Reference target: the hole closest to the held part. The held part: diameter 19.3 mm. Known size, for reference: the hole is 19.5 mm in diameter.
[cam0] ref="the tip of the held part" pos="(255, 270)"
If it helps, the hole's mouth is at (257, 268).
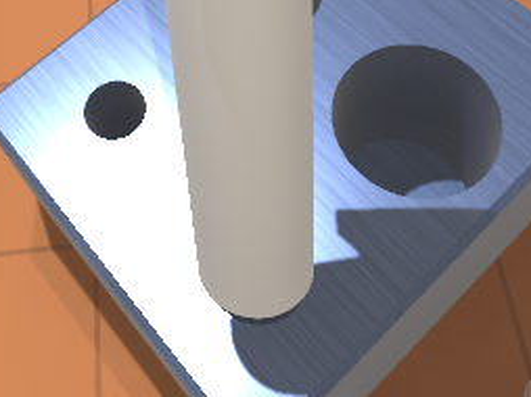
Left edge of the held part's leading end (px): (210, 271)
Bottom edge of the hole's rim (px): (261, 324)
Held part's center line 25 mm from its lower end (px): (249, 173)
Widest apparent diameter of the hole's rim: 110 px
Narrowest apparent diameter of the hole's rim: 104 px
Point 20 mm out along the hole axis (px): (250, 234)
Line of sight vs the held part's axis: 33°
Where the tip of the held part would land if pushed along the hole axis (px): (261, 298)
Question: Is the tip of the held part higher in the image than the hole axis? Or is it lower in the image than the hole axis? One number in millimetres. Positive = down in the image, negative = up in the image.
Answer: 5.2
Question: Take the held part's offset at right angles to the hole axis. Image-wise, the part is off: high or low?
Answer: Low
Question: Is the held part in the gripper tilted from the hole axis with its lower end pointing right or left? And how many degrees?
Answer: 2° left
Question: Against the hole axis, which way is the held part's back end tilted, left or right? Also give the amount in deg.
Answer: 2° right
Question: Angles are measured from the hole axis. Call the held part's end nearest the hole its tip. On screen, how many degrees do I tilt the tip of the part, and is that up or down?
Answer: 18°, up
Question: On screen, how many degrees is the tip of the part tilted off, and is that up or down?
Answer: 18°, down
